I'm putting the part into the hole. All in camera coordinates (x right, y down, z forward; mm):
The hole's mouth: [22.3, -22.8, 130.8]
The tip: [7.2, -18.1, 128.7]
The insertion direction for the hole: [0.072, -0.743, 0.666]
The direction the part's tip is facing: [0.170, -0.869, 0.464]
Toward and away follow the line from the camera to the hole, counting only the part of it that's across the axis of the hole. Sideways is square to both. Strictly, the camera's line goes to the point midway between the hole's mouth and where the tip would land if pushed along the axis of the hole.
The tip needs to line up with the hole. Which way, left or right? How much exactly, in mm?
right, 14.8 mm

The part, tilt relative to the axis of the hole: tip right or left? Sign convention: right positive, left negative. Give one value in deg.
7

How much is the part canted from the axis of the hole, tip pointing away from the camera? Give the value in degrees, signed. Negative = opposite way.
-13

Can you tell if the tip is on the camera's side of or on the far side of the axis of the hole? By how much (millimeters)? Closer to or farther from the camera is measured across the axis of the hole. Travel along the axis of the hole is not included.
far side, 0.3 mm
